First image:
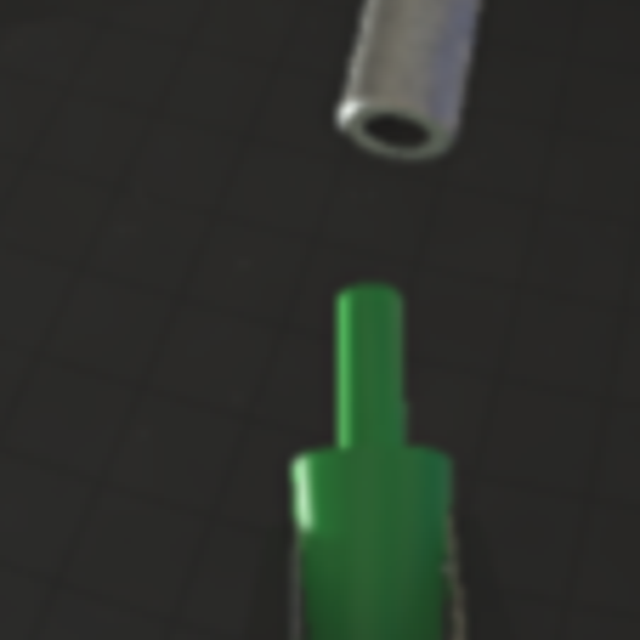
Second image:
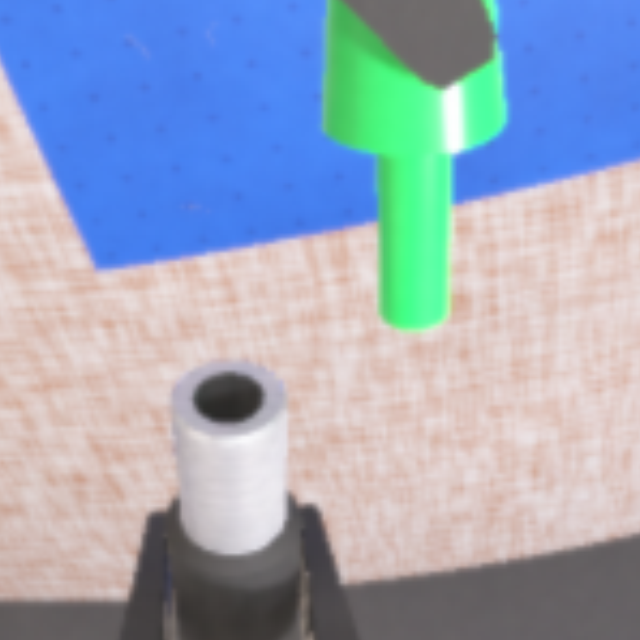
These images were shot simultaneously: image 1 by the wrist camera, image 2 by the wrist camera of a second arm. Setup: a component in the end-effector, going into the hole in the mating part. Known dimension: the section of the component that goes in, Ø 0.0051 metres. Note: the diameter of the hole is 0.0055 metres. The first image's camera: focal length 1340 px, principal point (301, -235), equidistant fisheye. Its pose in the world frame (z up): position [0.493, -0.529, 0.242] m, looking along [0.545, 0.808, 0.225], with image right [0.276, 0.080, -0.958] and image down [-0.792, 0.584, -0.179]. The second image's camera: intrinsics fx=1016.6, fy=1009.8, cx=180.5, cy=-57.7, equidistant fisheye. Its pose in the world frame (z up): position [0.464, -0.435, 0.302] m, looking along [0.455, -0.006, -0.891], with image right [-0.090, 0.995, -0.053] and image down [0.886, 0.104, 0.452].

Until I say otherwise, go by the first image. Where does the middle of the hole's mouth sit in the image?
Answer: (397, 132)

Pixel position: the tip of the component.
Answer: (370, 297)

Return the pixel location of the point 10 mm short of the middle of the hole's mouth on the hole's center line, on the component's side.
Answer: (372, 244)

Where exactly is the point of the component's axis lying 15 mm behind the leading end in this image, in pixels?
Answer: (372, 462)

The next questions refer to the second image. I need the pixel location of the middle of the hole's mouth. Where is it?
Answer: (228, 397)

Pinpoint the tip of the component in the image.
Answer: (413, 313)

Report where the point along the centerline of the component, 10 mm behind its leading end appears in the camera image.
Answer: (413, 191)

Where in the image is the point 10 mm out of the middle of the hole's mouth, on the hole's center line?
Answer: (224, 308)

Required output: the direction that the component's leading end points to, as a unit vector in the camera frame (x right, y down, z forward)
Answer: [0.08, 0.98, 0.18]

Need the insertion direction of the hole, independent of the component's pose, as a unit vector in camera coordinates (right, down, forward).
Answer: [0.06, 0.92, 0.39]

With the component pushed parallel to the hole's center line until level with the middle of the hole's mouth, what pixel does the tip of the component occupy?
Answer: (403, 394)

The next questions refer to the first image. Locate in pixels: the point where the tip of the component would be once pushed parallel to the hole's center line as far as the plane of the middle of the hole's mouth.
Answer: (390, 204)

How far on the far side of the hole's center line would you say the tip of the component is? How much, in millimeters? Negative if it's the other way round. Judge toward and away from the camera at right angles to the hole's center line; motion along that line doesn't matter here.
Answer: 14

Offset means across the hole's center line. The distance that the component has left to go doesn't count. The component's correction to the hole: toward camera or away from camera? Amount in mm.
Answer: Toward camera, 14 mm.

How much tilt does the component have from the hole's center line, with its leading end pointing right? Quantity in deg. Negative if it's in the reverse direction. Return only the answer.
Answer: -12

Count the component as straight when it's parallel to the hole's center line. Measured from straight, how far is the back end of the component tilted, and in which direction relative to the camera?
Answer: 3°, toward the camera

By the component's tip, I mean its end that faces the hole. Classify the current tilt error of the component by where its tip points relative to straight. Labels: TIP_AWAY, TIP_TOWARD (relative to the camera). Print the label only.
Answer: TIP_AWAY

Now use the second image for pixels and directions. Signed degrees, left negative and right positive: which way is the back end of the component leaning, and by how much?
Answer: -3°
